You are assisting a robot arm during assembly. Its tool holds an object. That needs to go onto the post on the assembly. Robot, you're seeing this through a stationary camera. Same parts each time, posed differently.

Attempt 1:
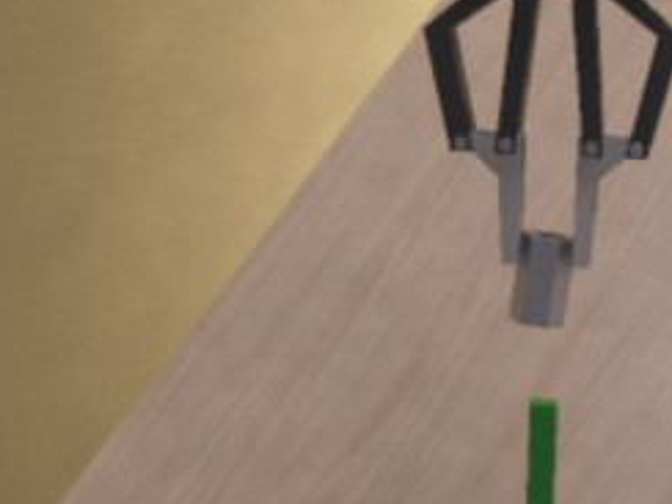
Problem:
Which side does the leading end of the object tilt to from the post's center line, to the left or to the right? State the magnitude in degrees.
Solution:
left, 7.0°
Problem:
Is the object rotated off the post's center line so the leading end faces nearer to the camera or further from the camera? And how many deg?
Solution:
further, 0.5°
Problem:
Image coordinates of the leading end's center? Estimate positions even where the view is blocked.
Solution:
(535, 322)
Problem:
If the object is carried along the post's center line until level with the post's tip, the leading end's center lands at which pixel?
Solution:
(533, 395)
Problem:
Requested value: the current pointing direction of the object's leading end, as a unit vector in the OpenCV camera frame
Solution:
[-0.16, 0.95, 0.26]

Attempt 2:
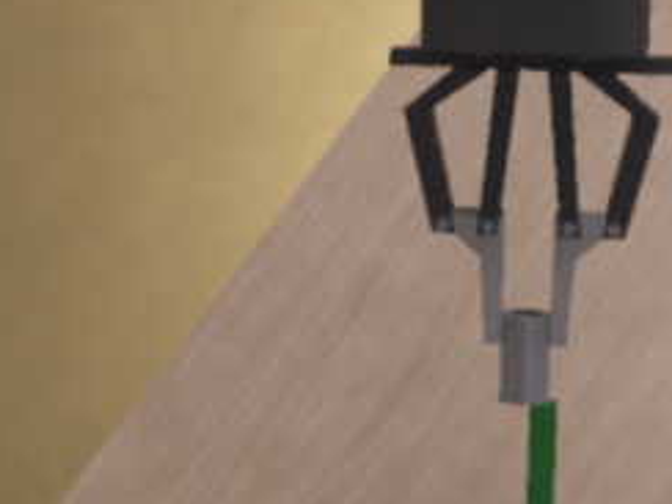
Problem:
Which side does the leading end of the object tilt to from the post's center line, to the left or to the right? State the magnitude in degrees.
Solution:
0.0°
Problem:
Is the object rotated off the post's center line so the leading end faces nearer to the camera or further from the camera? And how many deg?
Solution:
further, 0.6°
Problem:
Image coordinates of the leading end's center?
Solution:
(523, 400)
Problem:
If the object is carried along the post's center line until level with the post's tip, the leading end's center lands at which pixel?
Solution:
(523, 400)
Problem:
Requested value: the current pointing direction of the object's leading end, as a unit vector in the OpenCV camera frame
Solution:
[-0.04, 0.96, 0.27]

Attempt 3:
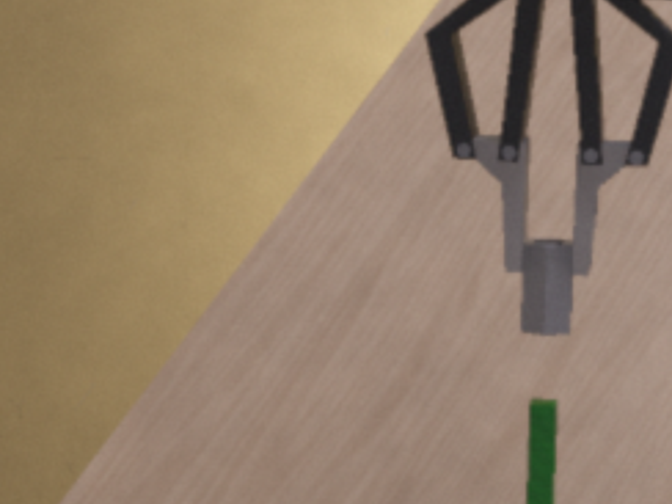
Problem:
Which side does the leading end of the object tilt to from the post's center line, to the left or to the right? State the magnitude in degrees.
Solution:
0.0°
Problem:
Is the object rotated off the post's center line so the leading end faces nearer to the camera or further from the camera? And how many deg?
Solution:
0.0°
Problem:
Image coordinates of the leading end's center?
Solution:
(546, 330)
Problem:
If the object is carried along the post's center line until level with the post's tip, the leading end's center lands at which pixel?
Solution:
(543, 401)
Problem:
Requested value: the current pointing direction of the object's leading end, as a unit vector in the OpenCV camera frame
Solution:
[-0.04, 0.96, 0.26]

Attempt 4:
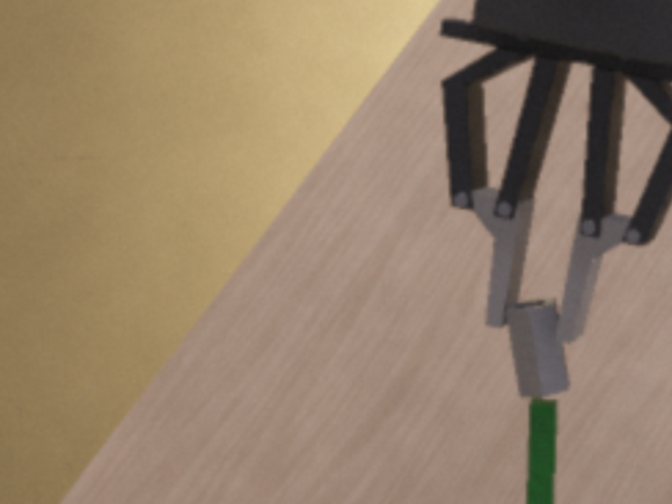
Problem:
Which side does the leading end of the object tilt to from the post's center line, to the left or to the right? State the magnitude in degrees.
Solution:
right, 11.0°
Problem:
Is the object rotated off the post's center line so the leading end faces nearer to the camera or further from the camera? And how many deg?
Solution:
nearer, 0.2°
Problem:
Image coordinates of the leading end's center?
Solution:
(544, 391)
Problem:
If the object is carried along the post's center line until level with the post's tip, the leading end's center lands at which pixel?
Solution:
(544, 403)
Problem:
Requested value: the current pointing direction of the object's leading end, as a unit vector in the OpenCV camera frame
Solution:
[0.15, 0.95, 0.26]

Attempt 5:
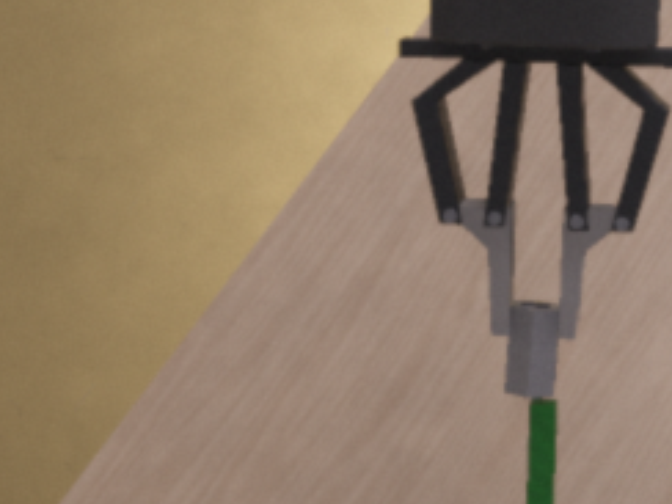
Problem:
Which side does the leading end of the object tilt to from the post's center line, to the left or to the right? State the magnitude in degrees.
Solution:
left, 2.5°
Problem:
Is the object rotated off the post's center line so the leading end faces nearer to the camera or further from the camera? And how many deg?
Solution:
0.0°
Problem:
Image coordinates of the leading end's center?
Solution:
(529, 392)
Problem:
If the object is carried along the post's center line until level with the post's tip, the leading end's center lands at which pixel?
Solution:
(529, 400)
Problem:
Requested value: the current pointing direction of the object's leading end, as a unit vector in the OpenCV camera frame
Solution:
[-0.08, 0.96, 0.26]

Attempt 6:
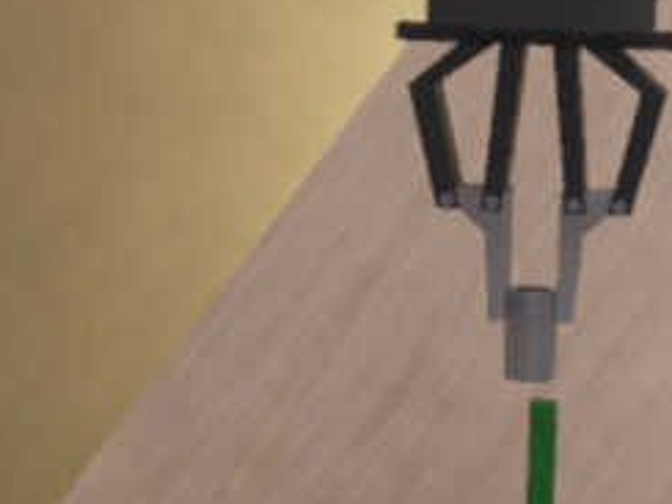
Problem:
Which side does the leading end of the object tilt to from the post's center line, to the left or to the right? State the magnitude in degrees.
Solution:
0.0°
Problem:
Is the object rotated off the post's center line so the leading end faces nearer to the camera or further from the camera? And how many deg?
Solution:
0.0°
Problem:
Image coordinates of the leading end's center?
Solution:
(529, 377)
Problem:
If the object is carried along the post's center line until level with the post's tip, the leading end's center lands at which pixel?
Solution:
(529, 401)
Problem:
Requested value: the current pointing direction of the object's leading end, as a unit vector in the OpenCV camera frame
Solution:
[-0.04, 0.96, 0.26]

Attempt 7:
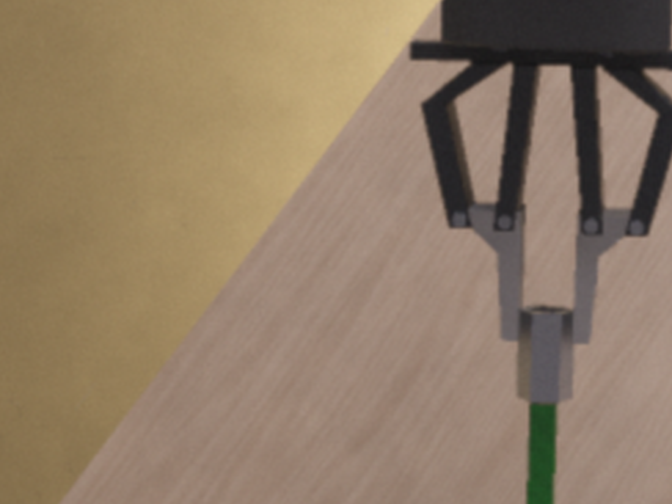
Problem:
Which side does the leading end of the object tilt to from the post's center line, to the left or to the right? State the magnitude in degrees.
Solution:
0.0°
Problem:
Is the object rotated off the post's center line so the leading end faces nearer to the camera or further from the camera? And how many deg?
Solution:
0.0°
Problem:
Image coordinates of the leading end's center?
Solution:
(544, 397)
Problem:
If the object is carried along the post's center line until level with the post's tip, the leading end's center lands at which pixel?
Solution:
(544, 404)
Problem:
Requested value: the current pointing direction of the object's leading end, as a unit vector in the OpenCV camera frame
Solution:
[-0.04, 0.96, 0.26]

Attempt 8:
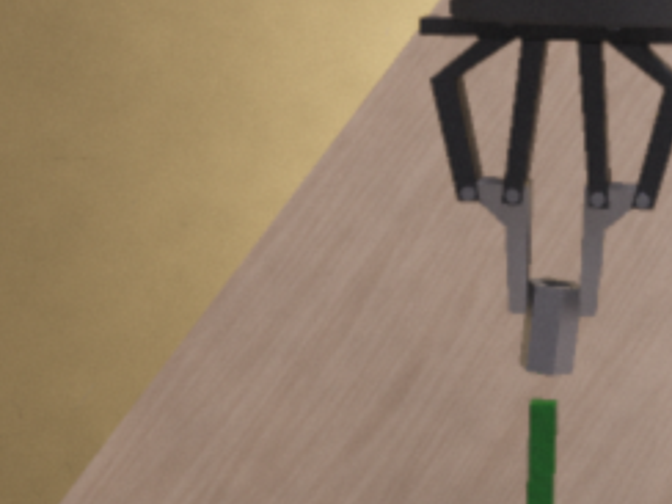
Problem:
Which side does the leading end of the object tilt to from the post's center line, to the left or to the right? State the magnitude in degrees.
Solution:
left, 4.5°
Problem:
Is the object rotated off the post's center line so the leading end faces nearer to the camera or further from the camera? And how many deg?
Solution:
further, 2.0°
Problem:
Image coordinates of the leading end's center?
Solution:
(545, 369)
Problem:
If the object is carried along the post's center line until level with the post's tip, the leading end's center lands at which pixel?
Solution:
(544, 396)
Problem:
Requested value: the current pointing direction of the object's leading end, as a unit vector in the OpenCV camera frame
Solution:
[-0.12, 0.95, 0.29]
